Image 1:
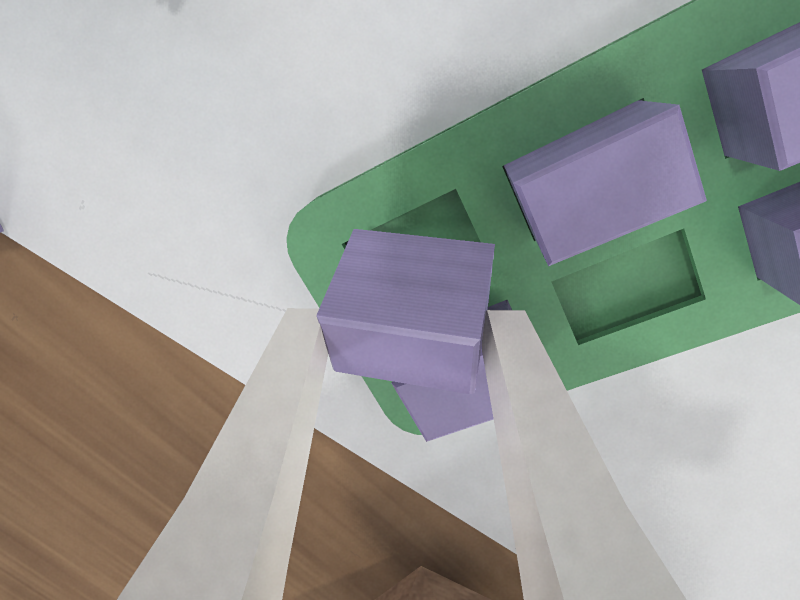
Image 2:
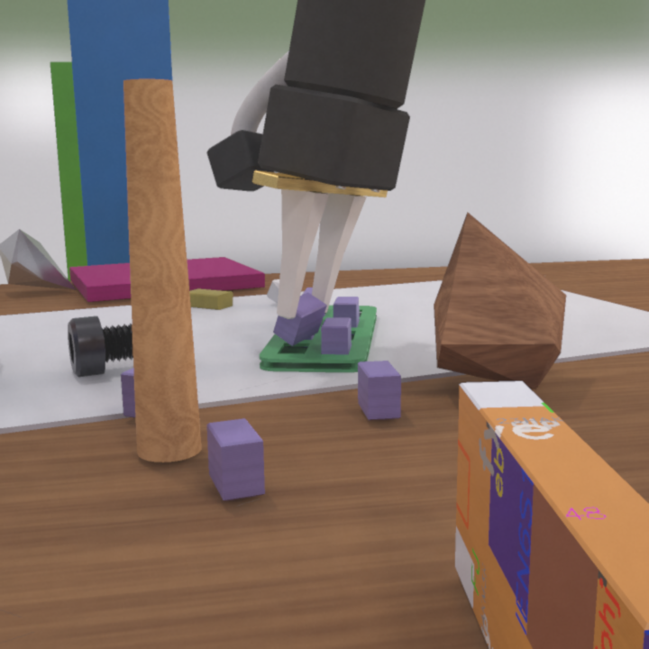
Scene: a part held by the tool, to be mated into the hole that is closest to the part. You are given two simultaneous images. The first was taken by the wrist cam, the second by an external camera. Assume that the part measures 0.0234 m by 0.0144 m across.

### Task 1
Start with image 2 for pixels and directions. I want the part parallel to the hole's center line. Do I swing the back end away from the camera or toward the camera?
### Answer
Away
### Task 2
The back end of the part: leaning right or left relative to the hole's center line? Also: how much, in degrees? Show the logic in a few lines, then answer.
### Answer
Leading end at (295, 333)
20 mm back along its center line: (304, 304)
If it were straight, that would be at (294, 298)
The difference has a component of 10.0 px right
At about 1.83 px/mm, that's 10.0 / 1.83 = 5.5 mm
Its back end leans asin(5.5 / 20) = 16° that way, so its leading end points left
Final answer: Right, 16 degrees
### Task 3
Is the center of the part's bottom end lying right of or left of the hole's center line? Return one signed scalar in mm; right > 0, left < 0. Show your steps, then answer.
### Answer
Leading end at (295, 333), hole at (294, 348)
Gap along the axis ≈ 7.9 mm
Pushed straight in, it lands at (295, 347)
Its miss has a component of 1.7 px right
Scale that way ≈ 1.8 px/mm
Offset = 1.7 / 1.8 = 0.9 mm
Final answer: 0.9
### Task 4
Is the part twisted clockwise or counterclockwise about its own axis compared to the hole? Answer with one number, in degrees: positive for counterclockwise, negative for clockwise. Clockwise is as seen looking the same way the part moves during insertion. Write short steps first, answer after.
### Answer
Across its leading end, its midline runs from (286, 327) to (304, 339)
Matched to the hole, that would run from (284, 330) to (306, 337)
So it's rolled about 28° clockwise
Final answer: -28
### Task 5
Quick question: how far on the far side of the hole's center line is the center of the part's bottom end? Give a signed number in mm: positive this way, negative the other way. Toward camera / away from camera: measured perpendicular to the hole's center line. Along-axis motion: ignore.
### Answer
2.2
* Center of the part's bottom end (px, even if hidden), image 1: (424, 263)
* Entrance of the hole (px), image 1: (414, 252)
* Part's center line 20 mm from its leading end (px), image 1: (398, 358)
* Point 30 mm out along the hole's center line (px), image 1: (396, 323)
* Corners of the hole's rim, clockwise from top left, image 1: (341, 244), (455, 188), (489, 260), (378, 308)
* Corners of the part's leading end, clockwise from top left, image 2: (274, 333), (298, 321), (315, 333), (292, 346)
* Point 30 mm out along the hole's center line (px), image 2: (292, 295)
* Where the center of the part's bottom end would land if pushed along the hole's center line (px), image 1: (427, 249)
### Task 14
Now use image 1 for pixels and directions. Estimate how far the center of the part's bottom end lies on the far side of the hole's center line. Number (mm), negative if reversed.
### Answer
-1.0
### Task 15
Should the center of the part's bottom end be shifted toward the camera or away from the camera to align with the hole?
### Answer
Away
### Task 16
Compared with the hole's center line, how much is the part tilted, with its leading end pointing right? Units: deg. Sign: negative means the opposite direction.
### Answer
2
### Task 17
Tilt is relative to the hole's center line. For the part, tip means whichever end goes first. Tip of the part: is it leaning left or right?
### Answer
Right.
